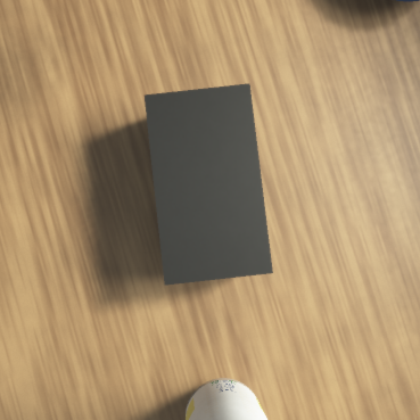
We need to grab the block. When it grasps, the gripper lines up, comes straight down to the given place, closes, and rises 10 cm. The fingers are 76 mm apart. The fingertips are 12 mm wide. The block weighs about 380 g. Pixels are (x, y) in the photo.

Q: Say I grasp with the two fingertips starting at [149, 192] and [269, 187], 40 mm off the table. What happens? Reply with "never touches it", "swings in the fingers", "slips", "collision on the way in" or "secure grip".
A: secure grip
